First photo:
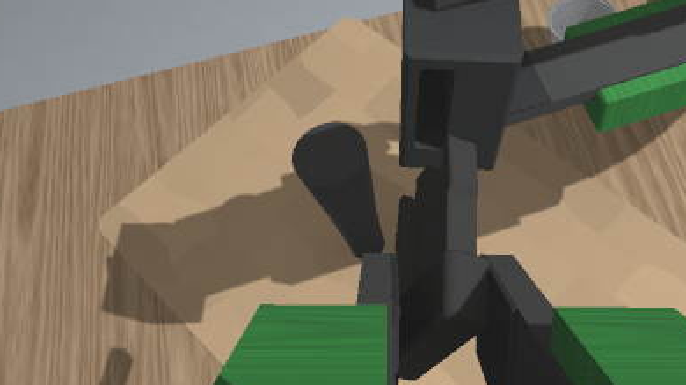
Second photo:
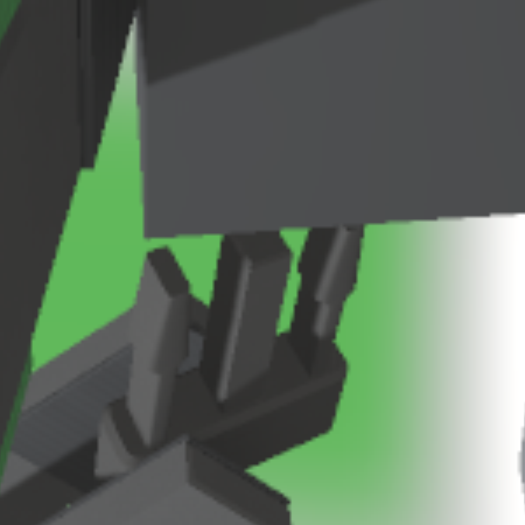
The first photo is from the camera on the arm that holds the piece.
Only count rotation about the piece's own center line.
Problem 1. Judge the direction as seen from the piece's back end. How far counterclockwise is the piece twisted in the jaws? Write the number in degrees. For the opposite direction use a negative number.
-22

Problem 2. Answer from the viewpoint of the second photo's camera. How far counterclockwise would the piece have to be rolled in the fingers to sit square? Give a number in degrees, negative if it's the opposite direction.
-22

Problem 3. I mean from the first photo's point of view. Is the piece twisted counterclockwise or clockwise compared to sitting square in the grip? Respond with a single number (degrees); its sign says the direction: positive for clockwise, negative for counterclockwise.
22
